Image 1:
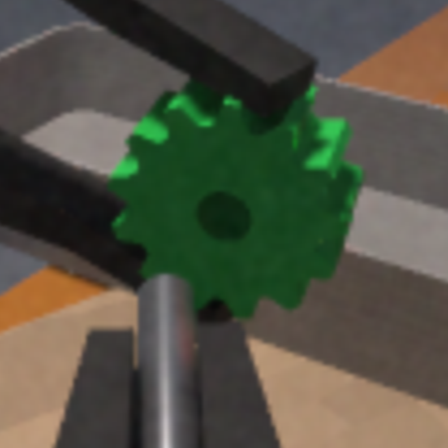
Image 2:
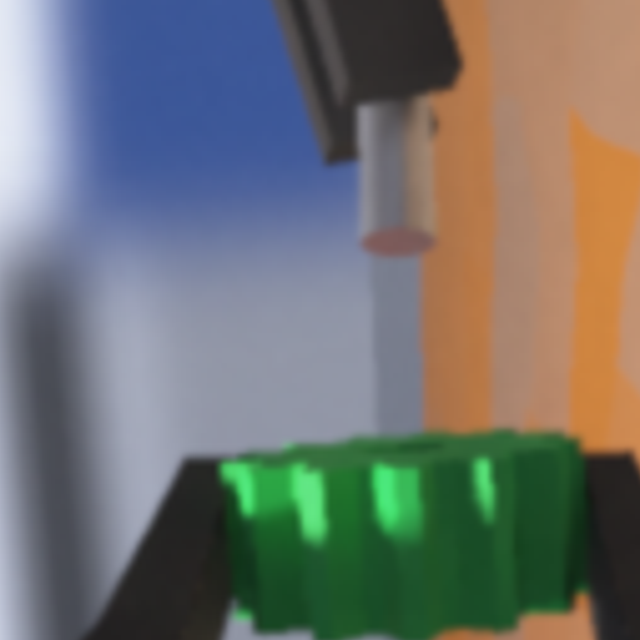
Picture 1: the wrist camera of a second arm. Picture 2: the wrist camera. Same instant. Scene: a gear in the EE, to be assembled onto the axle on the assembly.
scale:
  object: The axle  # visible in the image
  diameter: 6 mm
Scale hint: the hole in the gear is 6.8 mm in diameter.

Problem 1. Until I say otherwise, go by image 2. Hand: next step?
Tilt the gear's tail end 2.7° left and 19.5° toward the camera, pivoting on its leading end. Move the gear 7.1 mm toward the camera. Then push it straight on.
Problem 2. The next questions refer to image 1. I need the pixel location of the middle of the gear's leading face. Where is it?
[223, 217]
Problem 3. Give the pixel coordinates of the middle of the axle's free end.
[165, 296]
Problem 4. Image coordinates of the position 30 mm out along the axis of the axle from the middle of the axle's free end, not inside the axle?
[161, 141]
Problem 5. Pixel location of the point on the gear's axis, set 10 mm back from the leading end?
[244, 177]
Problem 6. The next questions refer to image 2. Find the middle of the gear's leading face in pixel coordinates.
[402, 448]
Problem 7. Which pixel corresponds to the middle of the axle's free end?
[398, 242]
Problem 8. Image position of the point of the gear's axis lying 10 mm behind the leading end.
[410, 569]
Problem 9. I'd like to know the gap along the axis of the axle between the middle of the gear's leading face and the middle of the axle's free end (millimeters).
15.0 mm
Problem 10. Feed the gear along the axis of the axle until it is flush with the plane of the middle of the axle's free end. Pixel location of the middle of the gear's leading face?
[397, 275]
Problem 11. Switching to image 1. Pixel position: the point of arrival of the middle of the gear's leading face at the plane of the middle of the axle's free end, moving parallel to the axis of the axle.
[231, 302]
